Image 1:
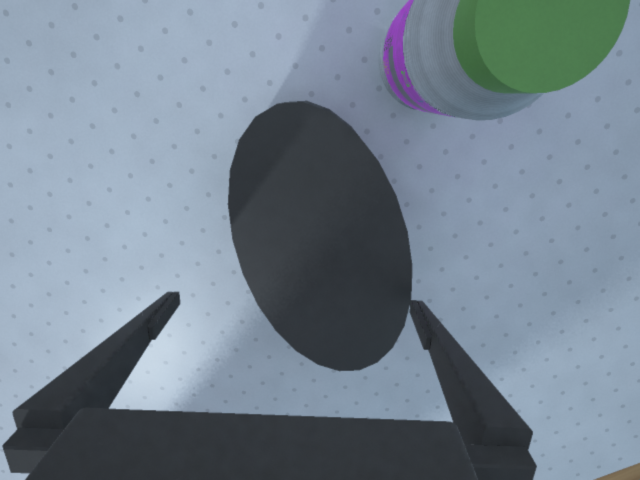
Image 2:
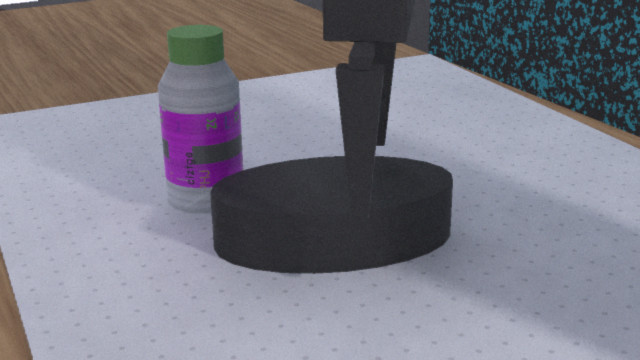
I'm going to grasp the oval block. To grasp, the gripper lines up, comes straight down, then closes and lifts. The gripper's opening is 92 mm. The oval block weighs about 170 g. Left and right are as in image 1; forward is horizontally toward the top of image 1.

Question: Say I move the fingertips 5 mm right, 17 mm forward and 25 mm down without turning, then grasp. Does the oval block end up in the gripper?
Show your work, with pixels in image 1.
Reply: Open fingertips: [205, 236] and [412, 243]
Their height above the table: 11 mm
Way in: clear.
The fingers overlap it by 19 mm from their tips.
Width at the pads: 70 mm
Once gripped, the pads press on it about 10° from head-on.
Weight: about 170 g
Center of mass: [323, 240], 2 mm horizontally from the middle of where it's gripped
The pads can hold that.
Answer: Yes.

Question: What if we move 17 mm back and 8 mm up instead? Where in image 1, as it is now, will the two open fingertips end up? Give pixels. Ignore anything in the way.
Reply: [178, 345] and [410, 354]
